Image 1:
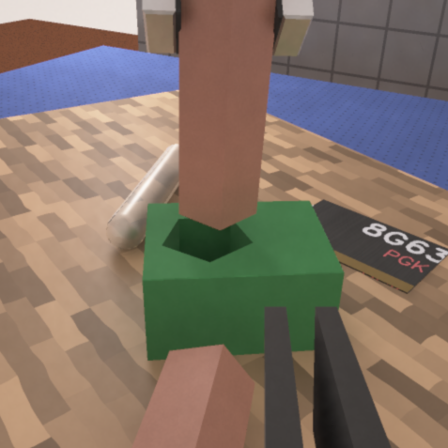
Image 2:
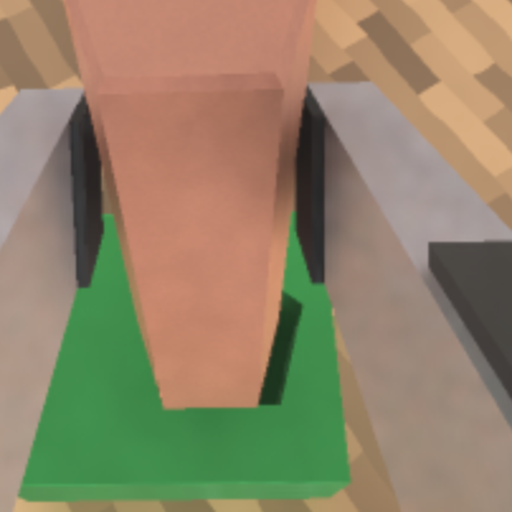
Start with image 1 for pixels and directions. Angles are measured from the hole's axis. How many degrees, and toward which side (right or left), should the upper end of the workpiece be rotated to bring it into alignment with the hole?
2° to the left
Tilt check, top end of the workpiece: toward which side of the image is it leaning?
Right
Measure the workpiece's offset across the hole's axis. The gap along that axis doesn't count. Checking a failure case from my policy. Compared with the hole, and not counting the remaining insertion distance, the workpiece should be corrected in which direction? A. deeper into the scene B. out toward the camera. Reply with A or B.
B
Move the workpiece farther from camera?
No
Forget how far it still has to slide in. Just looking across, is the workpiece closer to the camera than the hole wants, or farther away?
farther away
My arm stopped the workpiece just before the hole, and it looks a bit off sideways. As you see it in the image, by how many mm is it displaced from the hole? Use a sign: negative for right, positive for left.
-4 mm
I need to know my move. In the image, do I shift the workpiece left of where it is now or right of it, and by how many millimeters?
Left of it, 4 mm
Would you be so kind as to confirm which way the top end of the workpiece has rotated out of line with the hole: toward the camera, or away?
Toward
